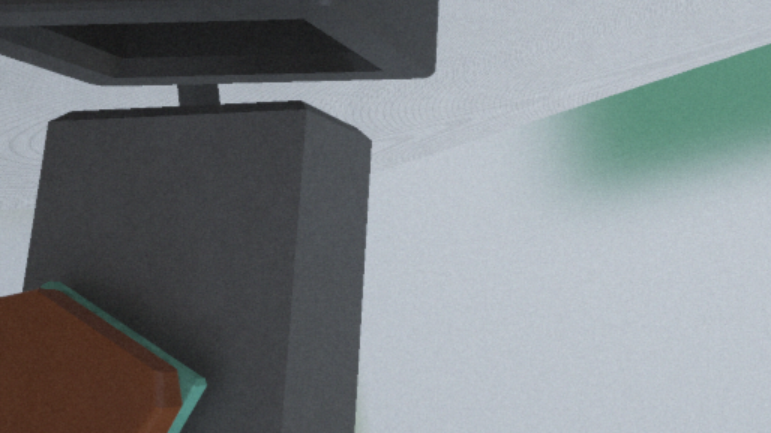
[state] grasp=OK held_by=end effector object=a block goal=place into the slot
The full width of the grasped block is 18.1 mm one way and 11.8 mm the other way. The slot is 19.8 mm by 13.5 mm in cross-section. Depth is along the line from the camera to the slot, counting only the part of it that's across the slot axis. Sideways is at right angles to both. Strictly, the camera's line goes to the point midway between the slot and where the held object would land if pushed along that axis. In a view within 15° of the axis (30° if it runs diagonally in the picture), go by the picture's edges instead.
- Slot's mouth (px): (198, 51)
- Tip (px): (223, 120)
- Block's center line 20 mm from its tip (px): (194, 403)
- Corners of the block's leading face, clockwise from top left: (71, 111), (300, 100), (357, 128), (155, 137)
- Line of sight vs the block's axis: 79°
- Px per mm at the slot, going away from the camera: 2.9

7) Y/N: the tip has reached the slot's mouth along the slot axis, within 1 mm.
No
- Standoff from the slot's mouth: 5.1 mm
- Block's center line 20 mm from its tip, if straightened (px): (194, 402)
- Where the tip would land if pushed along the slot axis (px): (229, 54)

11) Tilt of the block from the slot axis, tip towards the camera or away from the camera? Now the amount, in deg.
Away, 2°

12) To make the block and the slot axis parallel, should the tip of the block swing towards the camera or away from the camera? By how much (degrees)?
Towards, 2°

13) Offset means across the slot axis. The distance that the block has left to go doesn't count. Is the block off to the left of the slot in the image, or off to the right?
It's off to the right.

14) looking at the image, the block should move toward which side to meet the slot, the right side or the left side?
the left side

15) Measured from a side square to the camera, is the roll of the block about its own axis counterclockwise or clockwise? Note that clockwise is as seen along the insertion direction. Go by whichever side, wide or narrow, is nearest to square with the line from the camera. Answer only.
Counterclockwise

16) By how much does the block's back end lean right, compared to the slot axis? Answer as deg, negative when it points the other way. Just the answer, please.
0

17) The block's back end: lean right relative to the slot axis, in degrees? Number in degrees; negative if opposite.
0
